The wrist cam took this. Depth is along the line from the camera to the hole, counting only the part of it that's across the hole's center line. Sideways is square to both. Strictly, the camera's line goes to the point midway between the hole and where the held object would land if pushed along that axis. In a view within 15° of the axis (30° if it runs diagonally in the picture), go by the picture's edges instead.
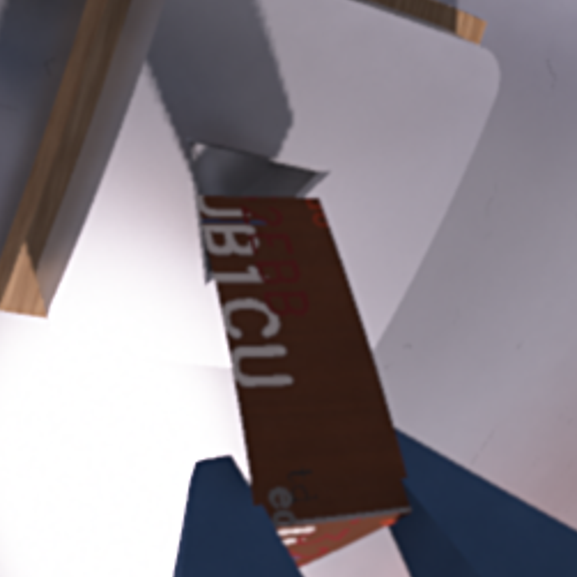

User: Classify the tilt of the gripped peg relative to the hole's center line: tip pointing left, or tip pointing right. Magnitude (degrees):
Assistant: Right, 17°

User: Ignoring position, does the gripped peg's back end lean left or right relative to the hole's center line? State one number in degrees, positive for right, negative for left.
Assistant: -17

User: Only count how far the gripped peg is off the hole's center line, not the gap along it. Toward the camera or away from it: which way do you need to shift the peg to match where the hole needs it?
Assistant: Toward

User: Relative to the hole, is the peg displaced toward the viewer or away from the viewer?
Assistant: Away from the viewer

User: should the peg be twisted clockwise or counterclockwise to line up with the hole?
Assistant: clockwise

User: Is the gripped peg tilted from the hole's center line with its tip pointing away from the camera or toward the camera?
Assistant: Toward

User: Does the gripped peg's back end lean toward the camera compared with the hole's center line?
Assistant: No

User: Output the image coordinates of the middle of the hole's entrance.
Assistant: [243, 201]

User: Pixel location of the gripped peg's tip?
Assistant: [248, 223]

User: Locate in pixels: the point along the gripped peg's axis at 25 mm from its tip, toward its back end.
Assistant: [278, 339]

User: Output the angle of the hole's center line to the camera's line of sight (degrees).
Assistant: 37°

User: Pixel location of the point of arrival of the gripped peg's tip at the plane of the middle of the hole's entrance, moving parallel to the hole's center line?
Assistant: [238, 210]

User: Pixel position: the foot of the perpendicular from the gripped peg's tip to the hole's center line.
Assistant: [254, 214]
